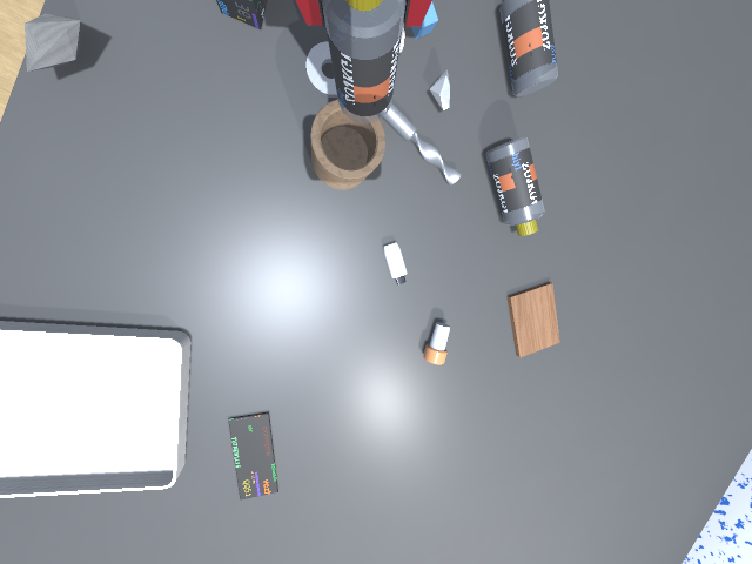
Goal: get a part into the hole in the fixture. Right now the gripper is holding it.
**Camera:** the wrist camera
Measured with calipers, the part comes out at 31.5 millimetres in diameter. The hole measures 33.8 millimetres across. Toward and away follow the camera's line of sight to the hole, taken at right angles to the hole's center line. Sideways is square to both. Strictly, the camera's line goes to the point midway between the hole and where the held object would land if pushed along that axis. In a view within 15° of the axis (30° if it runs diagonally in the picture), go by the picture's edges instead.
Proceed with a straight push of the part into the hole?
No. Tilt the part's tail end 13 degrees right and 4 degrees towards the camera, pivoting on its lower end. Move the part 23.9 mm towards the camera. Then guide it straight in.
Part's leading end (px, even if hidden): [365, 98]
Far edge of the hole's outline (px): [360, 112]
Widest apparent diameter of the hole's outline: 61 px
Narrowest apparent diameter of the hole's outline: 55 px
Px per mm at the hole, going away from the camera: 1.7
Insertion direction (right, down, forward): [-0.21, -0.17, 0.96]
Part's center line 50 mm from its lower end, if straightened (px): [386, 45]
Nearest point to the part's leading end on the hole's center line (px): [350, 137]
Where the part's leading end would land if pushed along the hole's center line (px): [364, 100]
